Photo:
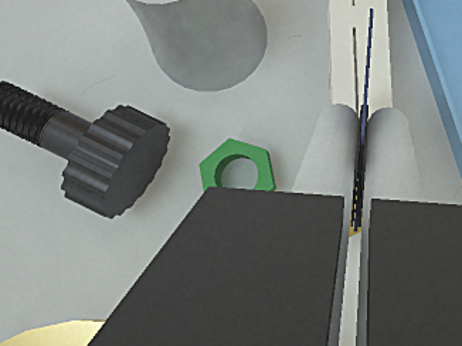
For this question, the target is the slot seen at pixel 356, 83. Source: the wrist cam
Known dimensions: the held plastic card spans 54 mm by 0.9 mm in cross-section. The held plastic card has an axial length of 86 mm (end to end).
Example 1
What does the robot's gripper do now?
Tilt the held plastic card's top 4.1 degrees right, pivoting on its tip. Turn it 6.4 degrees counterclockwise, as seen from its top. Move the held plastic card 0.6 mm left and 36.2 mm up in the image. Then guide it straight in.

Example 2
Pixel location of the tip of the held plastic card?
[360, 159]

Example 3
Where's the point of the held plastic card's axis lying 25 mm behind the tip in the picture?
[360, 150]

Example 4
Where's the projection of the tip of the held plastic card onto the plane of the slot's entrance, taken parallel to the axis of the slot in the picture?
[357, 163]

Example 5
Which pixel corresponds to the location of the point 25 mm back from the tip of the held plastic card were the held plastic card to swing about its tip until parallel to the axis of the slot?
[365, 151]

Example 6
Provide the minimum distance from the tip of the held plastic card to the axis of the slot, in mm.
36.2

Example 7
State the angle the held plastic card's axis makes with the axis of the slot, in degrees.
4.1
